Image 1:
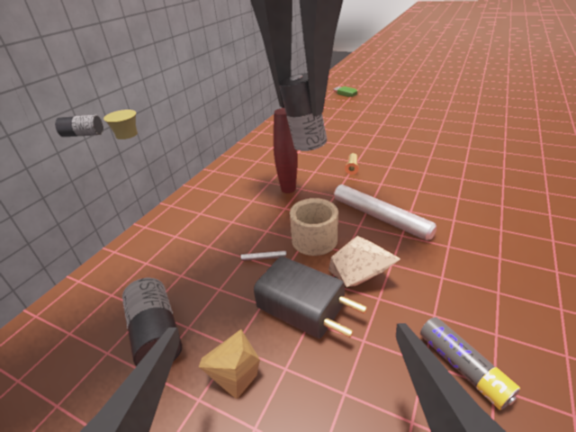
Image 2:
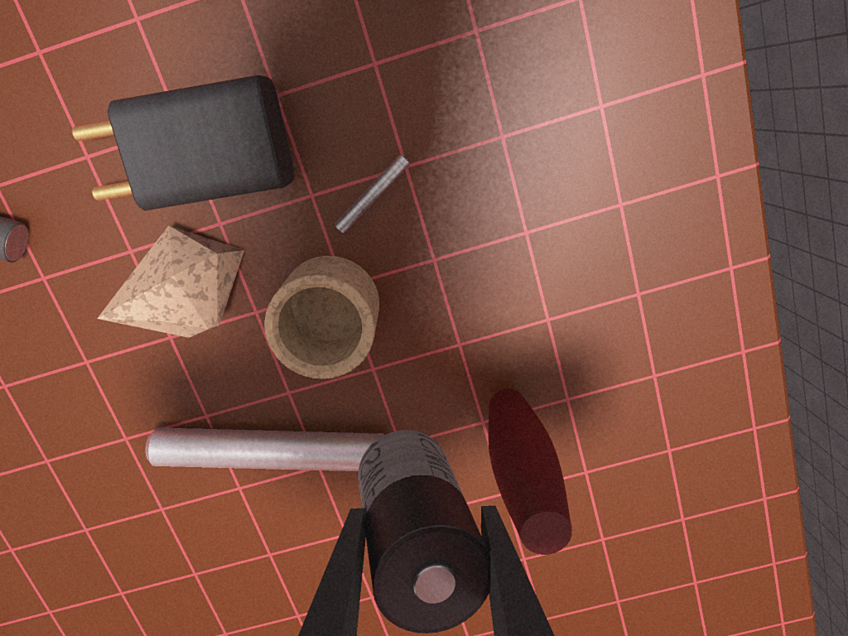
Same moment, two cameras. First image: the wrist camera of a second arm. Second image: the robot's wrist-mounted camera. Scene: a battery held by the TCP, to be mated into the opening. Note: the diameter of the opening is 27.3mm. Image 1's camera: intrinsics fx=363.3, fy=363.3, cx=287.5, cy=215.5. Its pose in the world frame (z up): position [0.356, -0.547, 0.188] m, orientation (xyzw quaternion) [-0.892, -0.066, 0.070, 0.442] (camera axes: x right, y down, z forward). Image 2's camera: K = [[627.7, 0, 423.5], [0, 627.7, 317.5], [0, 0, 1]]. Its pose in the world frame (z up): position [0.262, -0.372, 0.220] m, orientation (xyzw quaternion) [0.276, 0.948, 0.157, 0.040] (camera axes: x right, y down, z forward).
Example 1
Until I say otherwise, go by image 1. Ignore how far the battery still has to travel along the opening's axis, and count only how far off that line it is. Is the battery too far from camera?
Yes

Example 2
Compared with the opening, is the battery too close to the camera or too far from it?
Too far

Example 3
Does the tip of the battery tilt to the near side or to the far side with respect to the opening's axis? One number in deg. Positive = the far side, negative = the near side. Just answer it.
-1.8

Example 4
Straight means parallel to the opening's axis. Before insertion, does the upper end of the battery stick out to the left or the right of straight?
left

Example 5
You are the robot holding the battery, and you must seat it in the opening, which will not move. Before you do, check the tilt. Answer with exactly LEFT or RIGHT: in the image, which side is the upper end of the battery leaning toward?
LEFT
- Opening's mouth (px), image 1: (313, 211)
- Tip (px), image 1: (310, 143)
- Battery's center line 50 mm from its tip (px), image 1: (296, 78)
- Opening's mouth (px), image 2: (319, 328)
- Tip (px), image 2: (403, 471)
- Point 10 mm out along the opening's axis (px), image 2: (314, 339)
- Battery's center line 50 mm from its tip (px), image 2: (434, 581)
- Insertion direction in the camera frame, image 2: [-0.01, -0.32, 0.95]
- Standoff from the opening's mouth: 34.9 mm
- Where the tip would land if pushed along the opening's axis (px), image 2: (405, 415)
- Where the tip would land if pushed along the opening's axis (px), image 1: (312, 182)

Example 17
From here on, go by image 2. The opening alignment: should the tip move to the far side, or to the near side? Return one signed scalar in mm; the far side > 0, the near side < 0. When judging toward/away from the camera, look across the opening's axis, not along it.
-24.8

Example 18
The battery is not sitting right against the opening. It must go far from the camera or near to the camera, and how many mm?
Near to the camera, by 24.8 mm.
